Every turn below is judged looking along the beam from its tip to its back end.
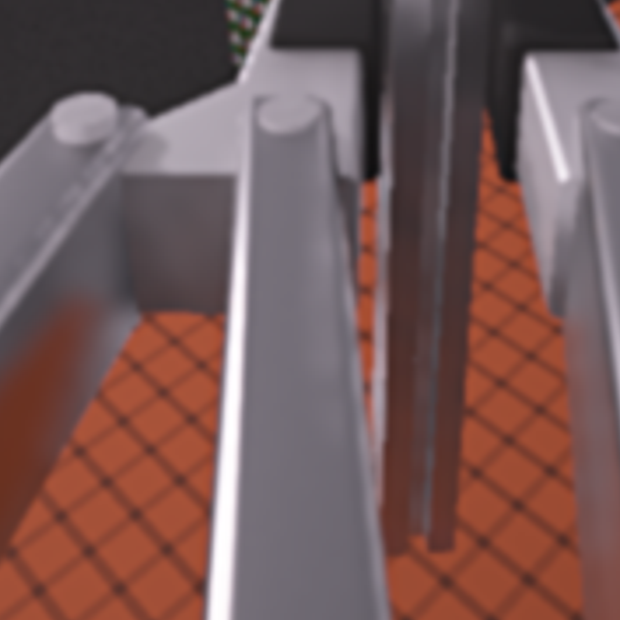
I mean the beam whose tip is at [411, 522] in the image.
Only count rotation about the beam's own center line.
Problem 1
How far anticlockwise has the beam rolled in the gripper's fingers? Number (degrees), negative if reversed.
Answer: -7
